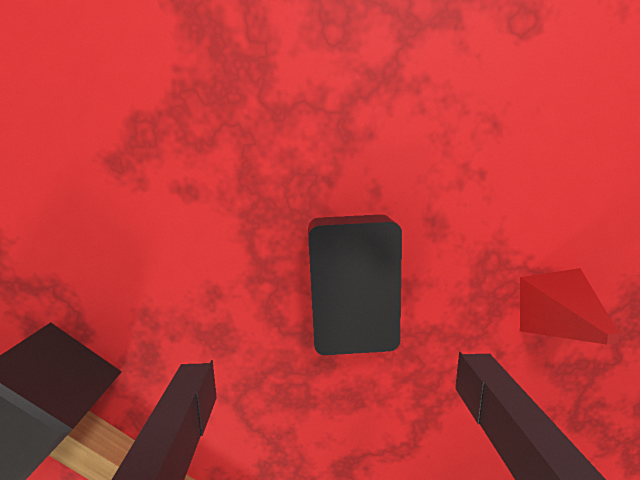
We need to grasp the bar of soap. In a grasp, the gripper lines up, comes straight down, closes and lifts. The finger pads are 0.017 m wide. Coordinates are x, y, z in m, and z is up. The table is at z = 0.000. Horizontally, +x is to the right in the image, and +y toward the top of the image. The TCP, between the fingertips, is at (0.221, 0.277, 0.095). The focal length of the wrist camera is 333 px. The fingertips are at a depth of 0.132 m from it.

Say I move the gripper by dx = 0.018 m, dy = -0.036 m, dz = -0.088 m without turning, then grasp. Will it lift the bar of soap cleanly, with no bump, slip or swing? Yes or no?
Yes

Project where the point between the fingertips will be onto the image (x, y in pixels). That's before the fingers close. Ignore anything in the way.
(351, 337)

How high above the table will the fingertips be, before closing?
0.008 m

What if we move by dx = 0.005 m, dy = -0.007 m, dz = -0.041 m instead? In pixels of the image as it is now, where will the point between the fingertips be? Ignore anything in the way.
(339, 336)

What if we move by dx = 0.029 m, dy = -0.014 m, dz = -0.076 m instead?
(372, 315)

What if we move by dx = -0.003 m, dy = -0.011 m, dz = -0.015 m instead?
(327, 375)

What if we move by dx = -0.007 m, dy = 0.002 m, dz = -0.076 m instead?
(314, 292)

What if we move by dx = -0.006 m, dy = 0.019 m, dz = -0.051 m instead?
(318, 281)

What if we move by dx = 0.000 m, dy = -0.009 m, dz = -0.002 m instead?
(336, 389)

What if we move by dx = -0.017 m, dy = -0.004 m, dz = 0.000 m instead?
(295, 384)

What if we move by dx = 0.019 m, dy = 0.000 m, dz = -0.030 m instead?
(370, 333)
